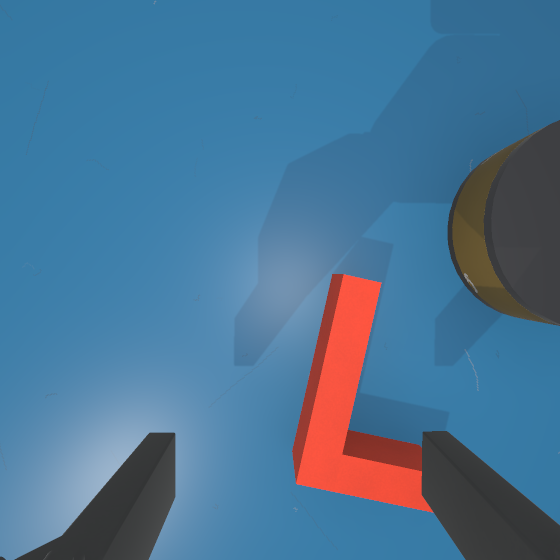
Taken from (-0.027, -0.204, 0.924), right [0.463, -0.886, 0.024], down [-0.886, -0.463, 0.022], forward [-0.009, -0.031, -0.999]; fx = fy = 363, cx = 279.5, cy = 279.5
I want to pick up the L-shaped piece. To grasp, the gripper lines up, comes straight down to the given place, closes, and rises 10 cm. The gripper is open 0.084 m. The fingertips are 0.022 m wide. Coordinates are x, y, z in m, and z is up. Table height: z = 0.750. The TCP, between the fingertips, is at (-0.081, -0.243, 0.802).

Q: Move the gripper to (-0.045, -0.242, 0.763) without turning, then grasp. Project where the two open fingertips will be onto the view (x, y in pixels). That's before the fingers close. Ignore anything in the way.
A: (235, 345) and (422, 345)

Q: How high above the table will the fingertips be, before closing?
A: 0.013 m

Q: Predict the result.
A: It's held firmly, and lifts cleanly.

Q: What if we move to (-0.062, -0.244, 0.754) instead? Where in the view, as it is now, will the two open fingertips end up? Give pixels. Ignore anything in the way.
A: (222, 375) and (400, 375)

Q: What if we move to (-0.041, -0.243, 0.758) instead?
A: (241, 336) and (423, 337)

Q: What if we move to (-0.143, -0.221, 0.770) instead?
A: (81, 530) and (279, 527)

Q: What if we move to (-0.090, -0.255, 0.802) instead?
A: (194, 504) and (439, 502)
